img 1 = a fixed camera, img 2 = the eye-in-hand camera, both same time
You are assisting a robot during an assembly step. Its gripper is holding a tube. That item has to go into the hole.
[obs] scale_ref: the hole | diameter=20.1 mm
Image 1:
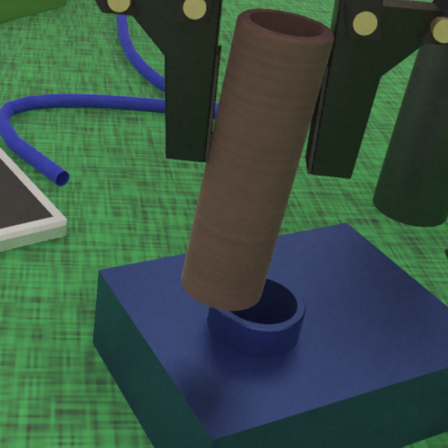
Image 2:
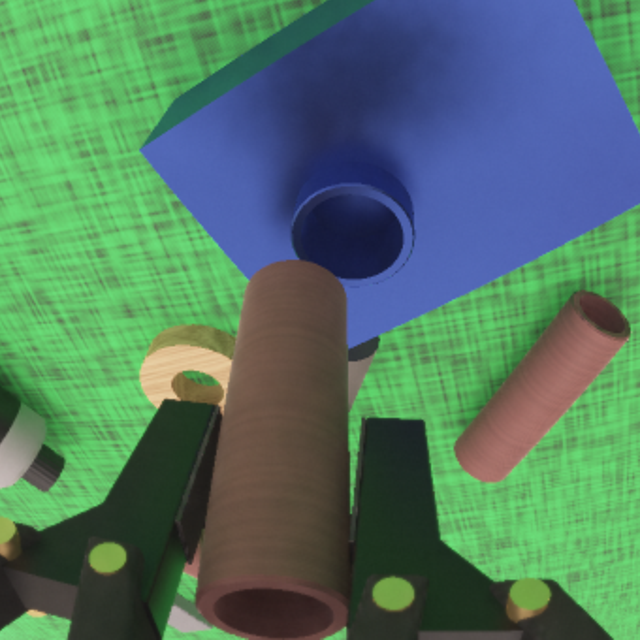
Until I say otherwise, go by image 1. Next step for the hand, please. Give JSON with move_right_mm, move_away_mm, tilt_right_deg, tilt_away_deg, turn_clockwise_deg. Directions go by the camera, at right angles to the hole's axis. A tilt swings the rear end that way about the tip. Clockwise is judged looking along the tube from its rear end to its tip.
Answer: {"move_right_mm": 9.8, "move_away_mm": 9.8, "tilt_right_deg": -3, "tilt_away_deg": -1, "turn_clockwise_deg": 0}
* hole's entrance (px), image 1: (258, 299)
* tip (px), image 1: (221, 284)
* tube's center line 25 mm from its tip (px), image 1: (243, 196)
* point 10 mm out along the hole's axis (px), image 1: (265, 267)
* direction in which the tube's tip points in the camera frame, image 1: [-0.15, 0.85, 0.50]
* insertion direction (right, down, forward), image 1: [-0.10, 0.85, 0.51]
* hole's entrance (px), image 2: (352, 238)
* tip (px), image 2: (295, 301)
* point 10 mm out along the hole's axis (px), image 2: (349, 268)
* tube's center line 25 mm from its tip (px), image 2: (287, 394)
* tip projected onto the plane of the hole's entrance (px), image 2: (300, 274)
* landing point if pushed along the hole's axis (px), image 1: (216, 314)
